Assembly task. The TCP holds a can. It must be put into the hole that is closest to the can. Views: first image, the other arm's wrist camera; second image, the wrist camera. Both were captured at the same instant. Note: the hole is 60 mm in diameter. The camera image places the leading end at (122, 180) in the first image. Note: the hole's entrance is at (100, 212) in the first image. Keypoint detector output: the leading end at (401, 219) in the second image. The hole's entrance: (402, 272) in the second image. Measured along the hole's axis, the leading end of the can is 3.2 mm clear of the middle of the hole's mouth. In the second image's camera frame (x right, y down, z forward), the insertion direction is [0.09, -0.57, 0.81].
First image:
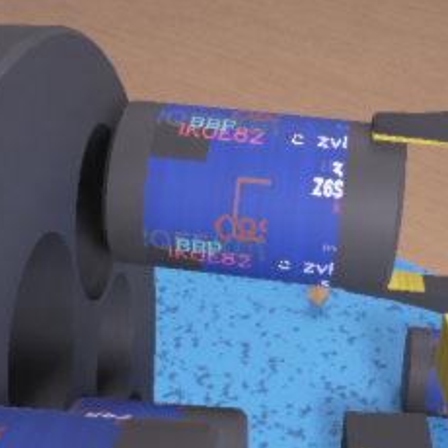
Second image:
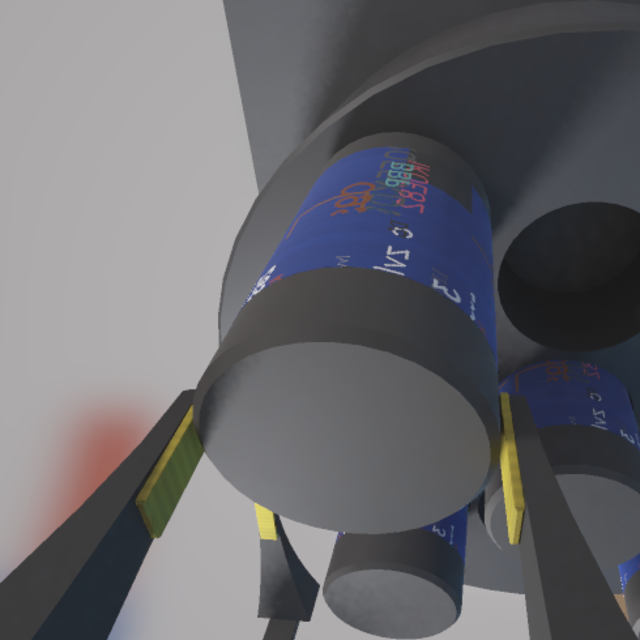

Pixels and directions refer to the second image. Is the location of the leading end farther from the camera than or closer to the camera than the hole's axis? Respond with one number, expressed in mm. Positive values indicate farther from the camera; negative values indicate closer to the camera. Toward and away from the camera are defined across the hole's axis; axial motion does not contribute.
-21
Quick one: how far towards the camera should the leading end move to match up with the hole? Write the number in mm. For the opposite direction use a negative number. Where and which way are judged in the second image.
-21
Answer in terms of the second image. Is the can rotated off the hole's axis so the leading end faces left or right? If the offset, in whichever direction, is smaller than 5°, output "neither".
neither
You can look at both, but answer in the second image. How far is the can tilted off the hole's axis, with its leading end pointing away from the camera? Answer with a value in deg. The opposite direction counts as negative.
-2
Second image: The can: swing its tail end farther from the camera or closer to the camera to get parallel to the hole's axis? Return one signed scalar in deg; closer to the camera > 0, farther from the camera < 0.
2
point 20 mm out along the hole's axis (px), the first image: (158, 214)
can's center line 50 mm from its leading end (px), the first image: (261, 195)
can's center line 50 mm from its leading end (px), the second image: (380, 309)
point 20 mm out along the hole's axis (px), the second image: (393, 302)
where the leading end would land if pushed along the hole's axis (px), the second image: (403, 215)
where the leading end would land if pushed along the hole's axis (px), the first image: (114, 180)
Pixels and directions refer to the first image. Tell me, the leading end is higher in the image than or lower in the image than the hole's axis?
higher
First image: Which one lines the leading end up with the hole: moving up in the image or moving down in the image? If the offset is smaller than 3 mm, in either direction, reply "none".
down
